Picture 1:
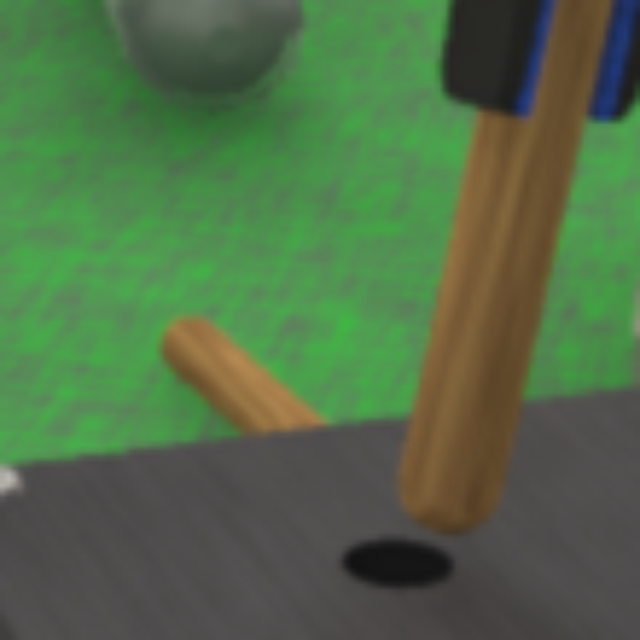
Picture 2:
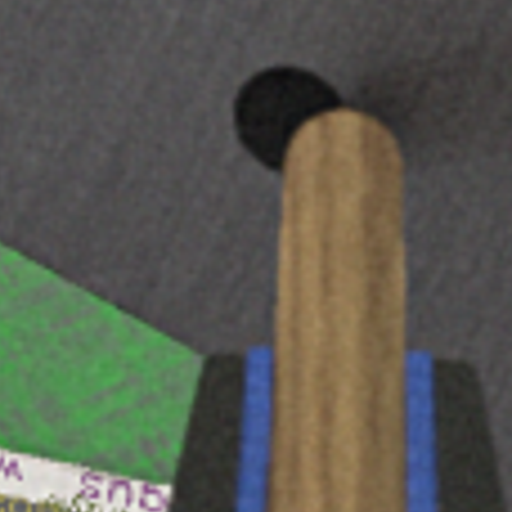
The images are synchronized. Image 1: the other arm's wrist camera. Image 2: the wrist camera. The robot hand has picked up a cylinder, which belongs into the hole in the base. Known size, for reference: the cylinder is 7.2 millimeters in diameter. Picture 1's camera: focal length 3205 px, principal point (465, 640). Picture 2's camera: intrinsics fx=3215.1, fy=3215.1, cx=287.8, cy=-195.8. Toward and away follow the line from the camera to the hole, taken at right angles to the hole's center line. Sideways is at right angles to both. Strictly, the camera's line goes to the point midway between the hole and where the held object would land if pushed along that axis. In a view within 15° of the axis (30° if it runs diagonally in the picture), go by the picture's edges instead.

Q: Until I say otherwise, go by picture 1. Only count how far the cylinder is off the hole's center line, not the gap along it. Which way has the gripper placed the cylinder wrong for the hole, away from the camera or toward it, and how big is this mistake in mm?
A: Away from the camera, 3 mm.
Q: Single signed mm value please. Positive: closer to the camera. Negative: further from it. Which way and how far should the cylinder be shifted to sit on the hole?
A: 3
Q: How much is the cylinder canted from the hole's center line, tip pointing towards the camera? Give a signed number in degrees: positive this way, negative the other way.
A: +11
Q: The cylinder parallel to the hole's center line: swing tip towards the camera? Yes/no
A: no
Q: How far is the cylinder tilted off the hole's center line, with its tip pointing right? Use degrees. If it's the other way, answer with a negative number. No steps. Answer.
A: -9
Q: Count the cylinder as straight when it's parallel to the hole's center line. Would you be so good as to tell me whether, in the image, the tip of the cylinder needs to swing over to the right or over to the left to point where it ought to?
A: It needs to swing 9° over to the right.
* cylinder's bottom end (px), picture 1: (440, 531)
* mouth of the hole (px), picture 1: (397, 563)
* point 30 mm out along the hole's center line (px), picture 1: (417, 142)
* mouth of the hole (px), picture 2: (291, 121)
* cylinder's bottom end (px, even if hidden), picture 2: (343, 143)
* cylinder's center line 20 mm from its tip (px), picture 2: (340, 301)
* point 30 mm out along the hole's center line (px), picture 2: (145, 356)
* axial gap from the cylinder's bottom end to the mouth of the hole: 1 mm
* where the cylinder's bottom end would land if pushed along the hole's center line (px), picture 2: (349, 133)
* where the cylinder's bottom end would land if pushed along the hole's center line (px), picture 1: (439, 549)
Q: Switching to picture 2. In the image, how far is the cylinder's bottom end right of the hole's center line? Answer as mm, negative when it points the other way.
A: +4
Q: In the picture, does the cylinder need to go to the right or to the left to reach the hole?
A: It needs to go to the left.
